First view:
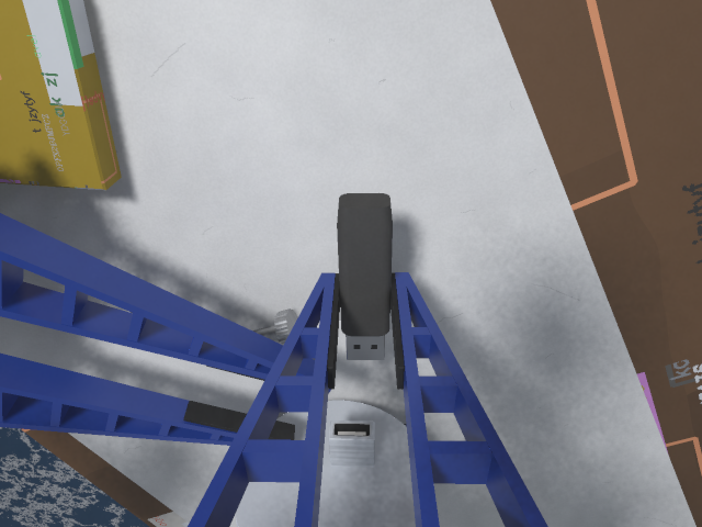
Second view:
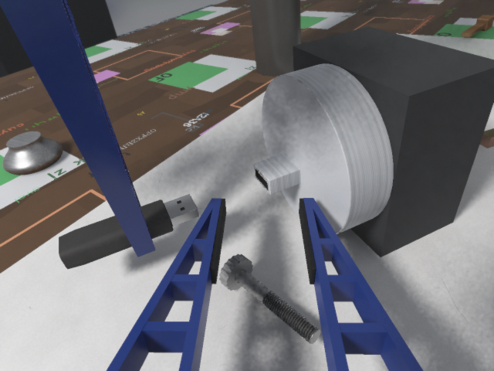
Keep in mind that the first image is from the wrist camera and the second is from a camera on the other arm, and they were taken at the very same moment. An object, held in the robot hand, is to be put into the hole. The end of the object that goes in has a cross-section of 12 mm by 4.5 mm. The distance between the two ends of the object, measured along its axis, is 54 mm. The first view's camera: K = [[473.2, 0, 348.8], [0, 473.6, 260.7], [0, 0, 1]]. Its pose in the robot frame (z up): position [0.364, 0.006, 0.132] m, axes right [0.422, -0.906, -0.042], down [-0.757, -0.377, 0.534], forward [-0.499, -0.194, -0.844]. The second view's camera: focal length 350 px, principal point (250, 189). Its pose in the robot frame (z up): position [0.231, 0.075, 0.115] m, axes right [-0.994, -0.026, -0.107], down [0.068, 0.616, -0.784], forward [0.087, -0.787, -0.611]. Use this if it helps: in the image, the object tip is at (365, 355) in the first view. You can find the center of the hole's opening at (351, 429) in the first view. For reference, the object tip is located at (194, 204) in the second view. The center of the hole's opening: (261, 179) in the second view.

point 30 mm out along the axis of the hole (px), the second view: (196, 202)
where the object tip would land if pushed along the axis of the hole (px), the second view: (257, 181)
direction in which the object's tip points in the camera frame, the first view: [0.02, 0.85, 0.53]
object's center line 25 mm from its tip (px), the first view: (365, 291)
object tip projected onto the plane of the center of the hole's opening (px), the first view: (366, 419)
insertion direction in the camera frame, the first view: [0.02, 0.85, 0.53]
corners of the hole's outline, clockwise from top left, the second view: (254, 167), (267, 181), (268, 190), (256, 176)
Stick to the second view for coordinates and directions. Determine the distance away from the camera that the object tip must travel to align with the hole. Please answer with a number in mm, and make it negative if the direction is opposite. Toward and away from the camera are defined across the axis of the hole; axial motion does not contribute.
-6.6
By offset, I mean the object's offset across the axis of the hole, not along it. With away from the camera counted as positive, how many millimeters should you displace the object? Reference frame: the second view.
-6.6 mm
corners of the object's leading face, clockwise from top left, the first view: (346, 350), (384, 350), (384, 360), (346, 360)
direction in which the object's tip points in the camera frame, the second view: [0.90, -0.33, 0.27]
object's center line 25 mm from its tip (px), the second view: (137, 225)
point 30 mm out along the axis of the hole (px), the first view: (350, 366)
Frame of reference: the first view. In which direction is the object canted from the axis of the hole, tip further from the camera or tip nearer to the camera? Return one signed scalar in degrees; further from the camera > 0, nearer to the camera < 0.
0
